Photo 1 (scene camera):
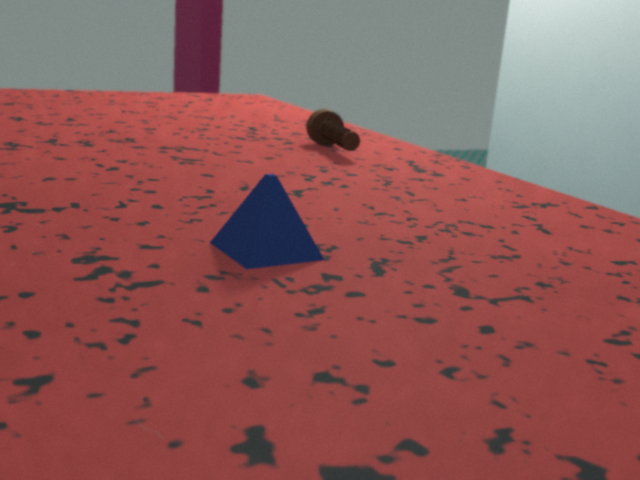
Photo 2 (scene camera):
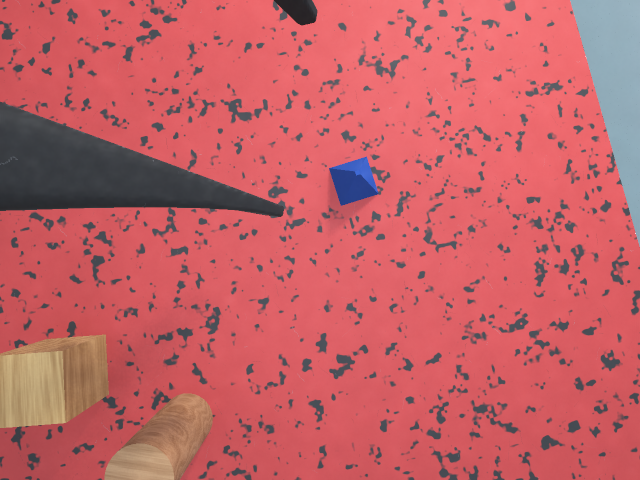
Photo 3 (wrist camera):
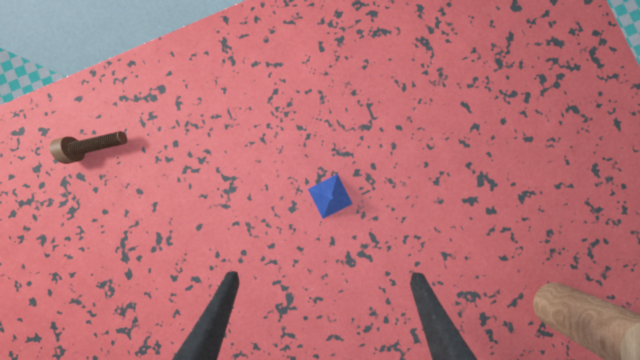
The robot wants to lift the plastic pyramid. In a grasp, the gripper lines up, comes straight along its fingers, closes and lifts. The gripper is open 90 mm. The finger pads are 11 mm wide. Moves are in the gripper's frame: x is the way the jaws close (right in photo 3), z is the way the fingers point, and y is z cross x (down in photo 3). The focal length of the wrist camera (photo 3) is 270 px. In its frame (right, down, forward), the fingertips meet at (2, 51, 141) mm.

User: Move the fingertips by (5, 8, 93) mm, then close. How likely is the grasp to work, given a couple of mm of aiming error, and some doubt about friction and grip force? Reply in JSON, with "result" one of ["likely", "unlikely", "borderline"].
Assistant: {"result": "borderline"}

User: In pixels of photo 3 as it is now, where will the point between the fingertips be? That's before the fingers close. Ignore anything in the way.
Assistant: (330, 198)

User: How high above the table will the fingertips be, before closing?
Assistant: 16 mm

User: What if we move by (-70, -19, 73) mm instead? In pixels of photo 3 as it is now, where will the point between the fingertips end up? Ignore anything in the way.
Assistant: (229, 180)

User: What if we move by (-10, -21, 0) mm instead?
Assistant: (304, 247)

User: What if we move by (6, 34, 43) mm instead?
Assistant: (332, 264)
